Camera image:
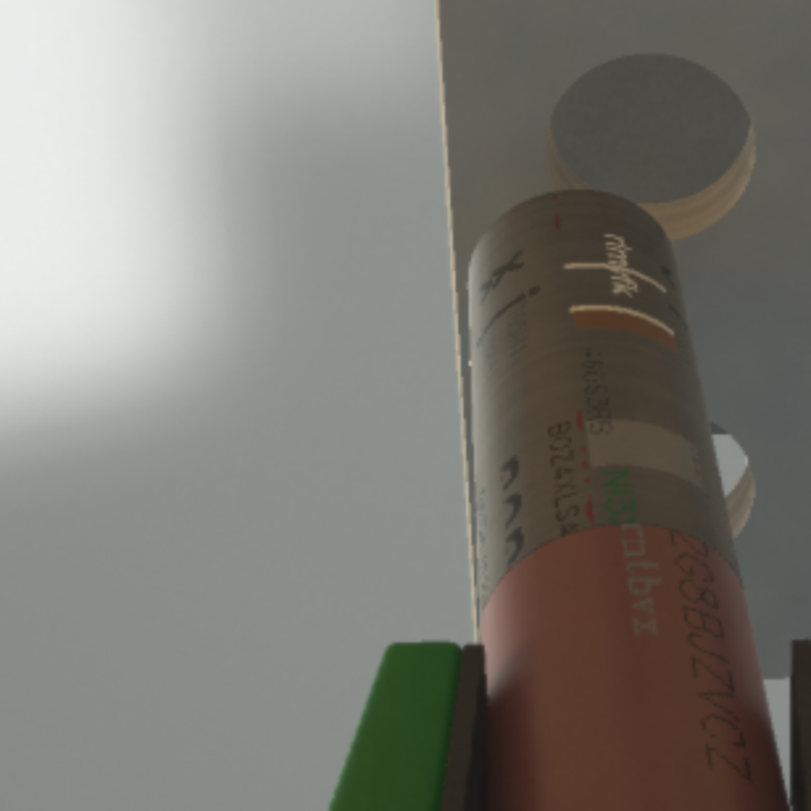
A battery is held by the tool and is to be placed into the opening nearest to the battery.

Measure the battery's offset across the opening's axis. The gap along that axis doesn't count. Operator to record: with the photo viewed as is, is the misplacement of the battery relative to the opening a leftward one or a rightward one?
Leftward

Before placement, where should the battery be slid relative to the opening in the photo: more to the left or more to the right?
It should be slid more to the right.

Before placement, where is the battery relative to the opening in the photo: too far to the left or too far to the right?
It's too far to the left.

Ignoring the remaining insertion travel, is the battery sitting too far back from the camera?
Yes.

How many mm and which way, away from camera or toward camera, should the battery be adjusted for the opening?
8.7 mm toward the camera.

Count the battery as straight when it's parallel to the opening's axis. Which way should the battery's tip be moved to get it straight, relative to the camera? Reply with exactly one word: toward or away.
away

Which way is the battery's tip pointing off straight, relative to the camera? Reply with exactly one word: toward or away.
toward

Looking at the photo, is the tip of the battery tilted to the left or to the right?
To the left.

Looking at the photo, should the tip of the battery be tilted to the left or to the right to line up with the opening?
To the right.

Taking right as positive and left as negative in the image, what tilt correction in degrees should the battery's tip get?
6.9°
